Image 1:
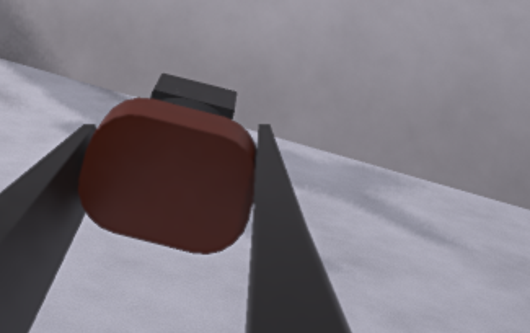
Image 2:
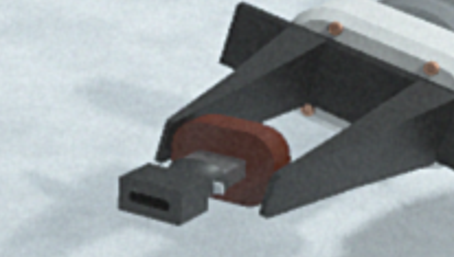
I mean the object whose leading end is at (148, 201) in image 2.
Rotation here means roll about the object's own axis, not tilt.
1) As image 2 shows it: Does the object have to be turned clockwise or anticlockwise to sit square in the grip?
clockwise
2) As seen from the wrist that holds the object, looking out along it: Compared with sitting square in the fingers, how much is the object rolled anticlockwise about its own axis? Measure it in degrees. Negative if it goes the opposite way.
-14
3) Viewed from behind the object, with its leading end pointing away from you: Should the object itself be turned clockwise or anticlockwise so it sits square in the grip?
anticlockwise
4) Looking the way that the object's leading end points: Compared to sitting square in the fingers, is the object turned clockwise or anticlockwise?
clockwise
